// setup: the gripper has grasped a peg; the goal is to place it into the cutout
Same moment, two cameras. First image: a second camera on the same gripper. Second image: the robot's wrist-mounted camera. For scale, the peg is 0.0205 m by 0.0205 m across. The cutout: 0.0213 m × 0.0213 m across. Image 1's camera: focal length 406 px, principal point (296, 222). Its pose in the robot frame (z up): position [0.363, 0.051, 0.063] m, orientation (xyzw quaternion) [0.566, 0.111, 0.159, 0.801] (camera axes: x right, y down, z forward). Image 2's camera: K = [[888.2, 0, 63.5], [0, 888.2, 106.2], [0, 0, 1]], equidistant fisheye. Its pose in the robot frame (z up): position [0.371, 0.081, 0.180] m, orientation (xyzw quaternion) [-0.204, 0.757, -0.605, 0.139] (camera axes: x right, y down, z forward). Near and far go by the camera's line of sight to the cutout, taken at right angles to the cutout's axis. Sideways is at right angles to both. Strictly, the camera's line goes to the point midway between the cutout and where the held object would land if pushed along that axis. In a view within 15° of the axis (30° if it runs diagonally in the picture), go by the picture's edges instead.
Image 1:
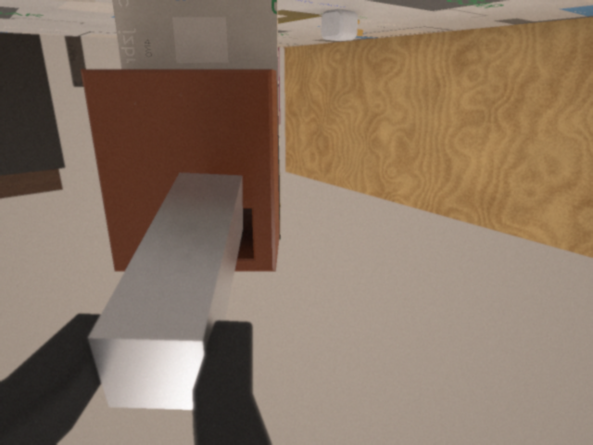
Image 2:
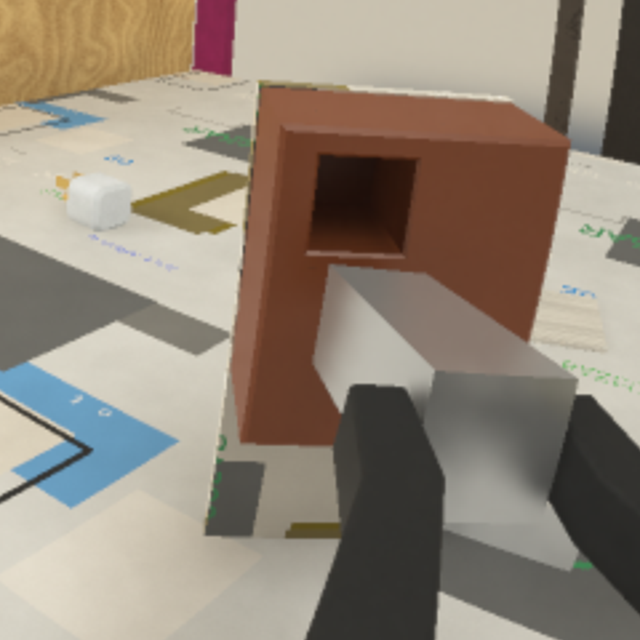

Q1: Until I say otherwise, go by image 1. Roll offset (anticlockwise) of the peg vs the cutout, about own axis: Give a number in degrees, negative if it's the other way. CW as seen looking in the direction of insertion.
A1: -3
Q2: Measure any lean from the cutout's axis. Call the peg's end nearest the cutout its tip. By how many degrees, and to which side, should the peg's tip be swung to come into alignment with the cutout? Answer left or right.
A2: 7 degrees, right
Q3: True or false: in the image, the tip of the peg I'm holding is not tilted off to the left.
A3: False
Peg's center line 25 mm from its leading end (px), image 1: (198, 243)
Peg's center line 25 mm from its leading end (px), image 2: (402, 353)
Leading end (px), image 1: (212, 201)
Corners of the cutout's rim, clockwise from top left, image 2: (319, 155), (418, 160), (403, 255), (307, 252)
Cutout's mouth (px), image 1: (225, 234)
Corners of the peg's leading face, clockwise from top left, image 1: (179, 172), (242, 175), (242, 227), (184, 225)
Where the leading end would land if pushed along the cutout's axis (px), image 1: (220, 189)
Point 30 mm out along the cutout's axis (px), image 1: (210, 268)
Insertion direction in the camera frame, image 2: [0.11, -0.22, 0.97]
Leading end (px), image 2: (369, 318)
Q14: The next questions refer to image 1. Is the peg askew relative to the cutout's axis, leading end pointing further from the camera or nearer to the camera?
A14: Nearer
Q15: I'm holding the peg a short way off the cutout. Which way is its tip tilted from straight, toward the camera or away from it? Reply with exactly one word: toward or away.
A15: toward
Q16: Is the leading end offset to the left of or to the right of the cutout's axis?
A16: Left
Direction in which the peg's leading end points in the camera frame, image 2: [0.11, -0.01, 0.99]
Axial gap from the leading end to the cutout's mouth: 15.6 mm
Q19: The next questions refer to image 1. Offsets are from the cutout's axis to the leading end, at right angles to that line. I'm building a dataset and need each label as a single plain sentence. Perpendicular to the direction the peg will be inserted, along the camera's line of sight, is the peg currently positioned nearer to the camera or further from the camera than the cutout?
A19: It is positioned nearer to the camera.
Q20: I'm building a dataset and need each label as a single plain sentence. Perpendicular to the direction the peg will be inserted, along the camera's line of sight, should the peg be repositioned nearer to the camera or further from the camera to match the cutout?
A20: It should be repositioned further from the camera.
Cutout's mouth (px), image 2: (363, 207)
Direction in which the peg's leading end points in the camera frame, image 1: [-0.01, -0.53, 0.85]
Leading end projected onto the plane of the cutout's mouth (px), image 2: (354, 286)
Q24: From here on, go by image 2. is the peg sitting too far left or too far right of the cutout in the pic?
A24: too far left
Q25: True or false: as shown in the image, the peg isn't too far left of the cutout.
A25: False
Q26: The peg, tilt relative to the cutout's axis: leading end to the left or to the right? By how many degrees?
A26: 6 degrees left
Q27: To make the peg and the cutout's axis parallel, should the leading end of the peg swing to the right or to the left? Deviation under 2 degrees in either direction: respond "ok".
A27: Right
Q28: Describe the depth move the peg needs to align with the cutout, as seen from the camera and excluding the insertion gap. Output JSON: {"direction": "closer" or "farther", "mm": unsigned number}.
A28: {"direction": "closer", "mm": 15.6}
